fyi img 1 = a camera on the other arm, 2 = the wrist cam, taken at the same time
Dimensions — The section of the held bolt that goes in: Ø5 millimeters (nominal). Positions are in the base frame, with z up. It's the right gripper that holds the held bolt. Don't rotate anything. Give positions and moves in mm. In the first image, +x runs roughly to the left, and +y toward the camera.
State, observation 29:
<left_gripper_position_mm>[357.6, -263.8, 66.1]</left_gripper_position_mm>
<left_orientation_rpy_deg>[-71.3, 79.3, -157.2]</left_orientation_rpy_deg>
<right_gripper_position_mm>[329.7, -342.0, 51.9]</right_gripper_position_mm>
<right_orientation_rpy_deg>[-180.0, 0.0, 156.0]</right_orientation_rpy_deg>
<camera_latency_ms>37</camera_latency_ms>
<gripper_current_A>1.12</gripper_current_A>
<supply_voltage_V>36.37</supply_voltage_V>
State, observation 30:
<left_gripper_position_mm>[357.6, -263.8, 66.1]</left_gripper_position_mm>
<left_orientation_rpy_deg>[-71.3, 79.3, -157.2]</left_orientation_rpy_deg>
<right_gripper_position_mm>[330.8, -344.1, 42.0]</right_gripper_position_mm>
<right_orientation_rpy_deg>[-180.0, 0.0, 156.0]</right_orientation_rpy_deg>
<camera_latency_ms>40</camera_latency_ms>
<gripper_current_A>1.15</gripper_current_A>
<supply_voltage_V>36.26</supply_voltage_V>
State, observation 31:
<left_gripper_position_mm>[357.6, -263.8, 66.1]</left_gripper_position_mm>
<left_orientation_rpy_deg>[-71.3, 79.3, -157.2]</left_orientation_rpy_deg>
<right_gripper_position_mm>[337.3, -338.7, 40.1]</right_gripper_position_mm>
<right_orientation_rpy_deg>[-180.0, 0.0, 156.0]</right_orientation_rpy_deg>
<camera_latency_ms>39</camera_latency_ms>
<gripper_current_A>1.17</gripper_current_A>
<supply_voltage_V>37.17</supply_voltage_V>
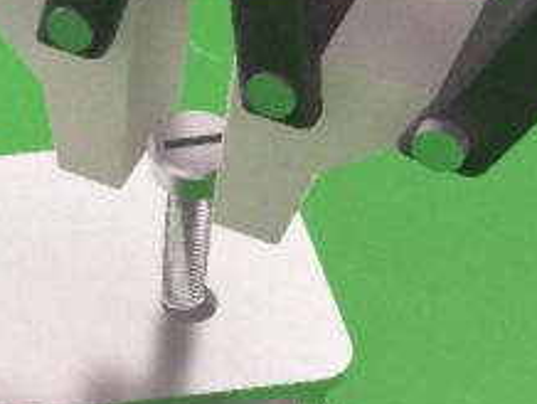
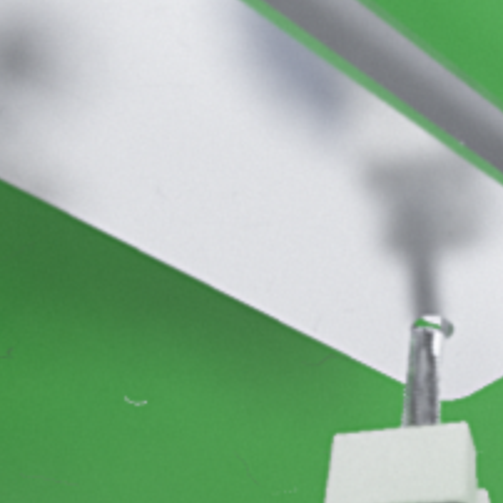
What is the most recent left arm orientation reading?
[-71.3, 79.3, -157.2]
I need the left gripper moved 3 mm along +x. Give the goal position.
[360.6, -263.8, 66.1]
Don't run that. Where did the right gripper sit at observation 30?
[330.8, -344.1, 42.0]
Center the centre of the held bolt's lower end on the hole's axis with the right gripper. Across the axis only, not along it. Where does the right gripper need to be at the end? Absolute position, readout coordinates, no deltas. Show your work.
Now at [337.3, -338.7, 40.1]
Move by [-0.9, -0.3, 0.0]
x: 337.3 - 0.9 = 336.4
y: -338.7 - 0.3 = -339.0
z: 40.1 + 0.0 = 40.1
Answer: [336.4, -339.0, 40.1]
